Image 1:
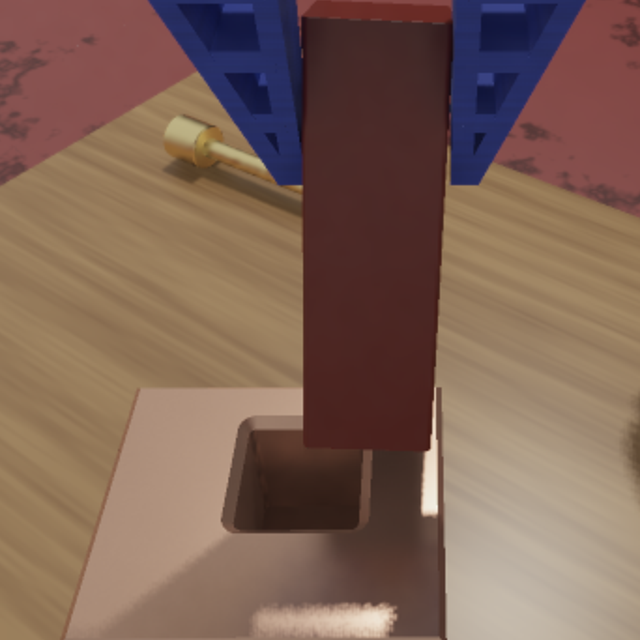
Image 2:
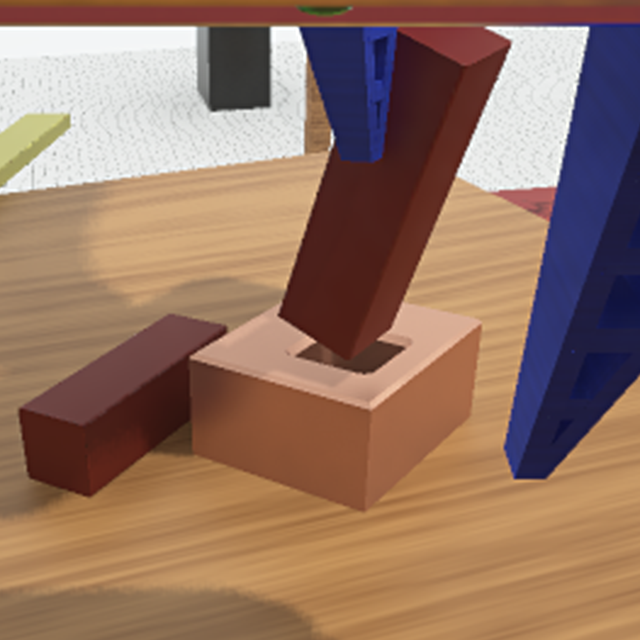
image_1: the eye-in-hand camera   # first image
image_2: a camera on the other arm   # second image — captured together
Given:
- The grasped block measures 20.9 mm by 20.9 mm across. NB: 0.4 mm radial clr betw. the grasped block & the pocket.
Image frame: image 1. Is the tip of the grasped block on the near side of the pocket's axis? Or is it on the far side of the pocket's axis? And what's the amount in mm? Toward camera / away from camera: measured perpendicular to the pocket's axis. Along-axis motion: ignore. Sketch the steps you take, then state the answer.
Image 1: bottom at [370, 416], pocket at [300, 471]
Image 2: bottom at [335, 321], pocket at [349, 346]
Let g be the gap along the axis, d the offset away from image 1's camera, and s the offset to the right in image 1
s ≈ 13.1 mm
In image 1 it looks 7.0 mm out along the axis: 0.59 g + 0.8 d - 0.05 s = 7.0
In image 2 it looks 5.7 mm out along the axis: 0.91 g - 0.14 d - 0.38 s = 5.7
Solving: g = 11.9 mm, d = 0.8 mm
Answer: 0.8 mm to the far side
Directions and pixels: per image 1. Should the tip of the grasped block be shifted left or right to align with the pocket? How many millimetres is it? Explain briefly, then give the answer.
Bottom at [370, 416], pocket at [300, 471]
Gap along the axis ≈ 11.8 mm
Pushed straight in, it lands at [372, 457]
Its miss has a component of 73.2 px right
Scale that way ≈ 5.58 px/mm
Offset = 73.2 / 5.58 = 13.1 mm
Answer: 13.1 mm left
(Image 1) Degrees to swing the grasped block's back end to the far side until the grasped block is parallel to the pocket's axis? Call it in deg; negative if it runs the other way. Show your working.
If it were straight, the grasped block would be seen about 39° from end-on
It's seen about 58° from end-on
Its back end leans 58 - 39 = 19° to the far side, so its bottom points to the near side
Answer: -19
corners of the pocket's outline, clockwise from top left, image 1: [248, 423], [364, 422], [358, 523], [230, 524]
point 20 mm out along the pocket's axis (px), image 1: [289, 398]
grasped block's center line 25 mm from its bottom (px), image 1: [373, 283]
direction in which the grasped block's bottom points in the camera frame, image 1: [-0.05, 0.93, 0.37]
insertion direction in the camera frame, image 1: [0.00, 0.75, 0.66]
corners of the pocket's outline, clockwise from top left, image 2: [290, 351], [334, 322], [408, 340], [366, 371]
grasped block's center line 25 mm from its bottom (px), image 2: [369, 229]
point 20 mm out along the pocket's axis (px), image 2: [353, 269]
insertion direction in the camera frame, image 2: [0.03, 0.81, 0.58]
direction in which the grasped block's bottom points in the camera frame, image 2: [-0.21, 0.64, 0.74]
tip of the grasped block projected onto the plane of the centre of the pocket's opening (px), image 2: [333, 367]
